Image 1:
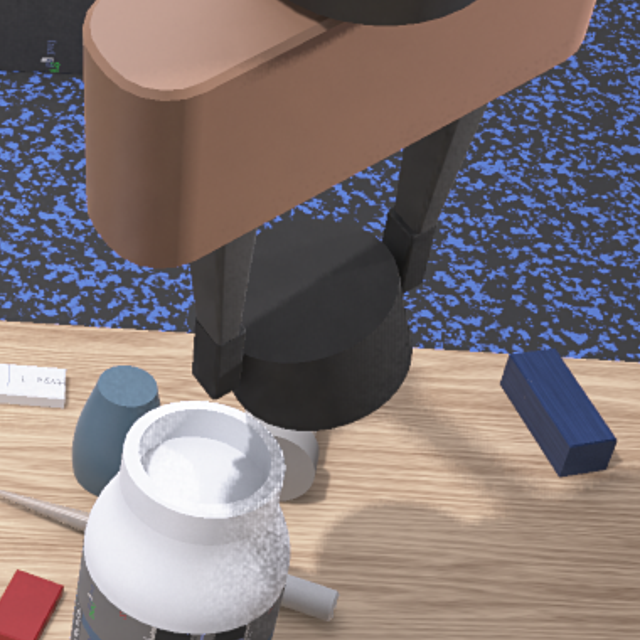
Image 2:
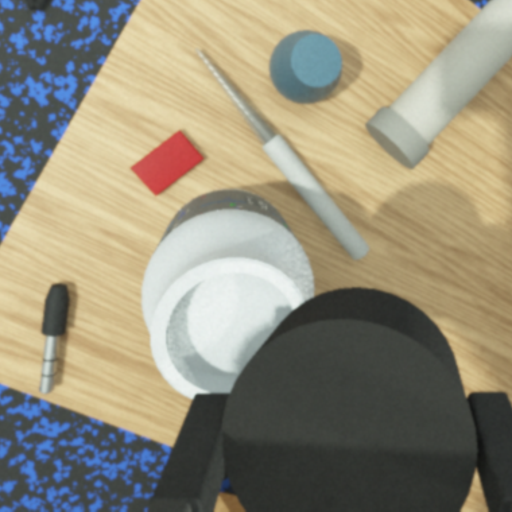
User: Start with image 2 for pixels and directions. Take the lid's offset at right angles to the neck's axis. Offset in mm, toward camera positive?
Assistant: -12.9 mm
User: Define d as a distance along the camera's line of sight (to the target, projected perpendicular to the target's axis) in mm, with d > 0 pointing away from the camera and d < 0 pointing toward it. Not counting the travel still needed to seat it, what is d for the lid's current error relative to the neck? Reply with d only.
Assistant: 12.9
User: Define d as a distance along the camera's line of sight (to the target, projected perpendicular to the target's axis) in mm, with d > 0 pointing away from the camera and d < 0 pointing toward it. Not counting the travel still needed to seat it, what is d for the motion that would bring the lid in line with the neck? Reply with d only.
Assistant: -12.9
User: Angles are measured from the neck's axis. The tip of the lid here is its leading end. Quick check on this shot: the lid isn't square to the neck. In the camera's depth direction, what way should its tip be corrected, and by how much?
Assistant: Toward the camera, 11°
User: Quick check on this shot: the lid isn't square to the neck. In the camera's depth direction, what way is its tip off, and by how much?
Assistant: Away from the camera, 11°
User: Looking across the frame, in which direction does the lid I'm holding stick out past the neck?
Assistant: To the right.
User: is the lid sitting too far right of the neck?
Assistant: yes
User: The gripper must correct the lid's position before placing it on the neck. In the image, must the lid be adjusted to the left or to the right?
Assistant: To the left
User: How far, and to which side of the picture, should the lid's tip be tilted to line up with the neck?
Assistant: 18° to the left
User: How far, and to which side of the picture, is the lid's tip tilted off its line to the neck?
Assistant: 18° to the right
